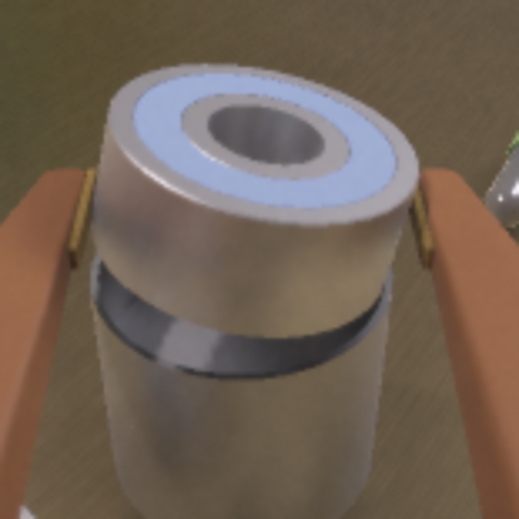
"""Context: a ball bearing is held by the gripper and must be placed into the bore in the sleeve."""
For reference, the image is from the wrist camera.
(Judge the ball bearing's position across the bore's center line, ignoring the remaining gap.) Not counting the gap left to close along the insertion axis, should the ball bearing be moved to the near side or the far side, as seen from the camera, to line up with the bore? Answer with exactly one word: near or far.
far

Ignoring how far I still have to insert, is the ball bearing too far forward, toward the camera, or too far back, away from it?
It's too far forward.

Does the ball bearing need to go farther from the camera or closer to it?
Farther from the camera, by 4.3 mm.

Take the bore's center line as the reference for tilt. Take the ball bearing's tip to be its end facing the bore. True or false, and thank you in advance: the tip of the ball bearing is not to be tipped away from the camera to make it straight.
False

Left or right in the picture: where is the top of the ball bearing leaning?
Right

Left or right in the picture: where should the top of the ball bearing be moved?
Left
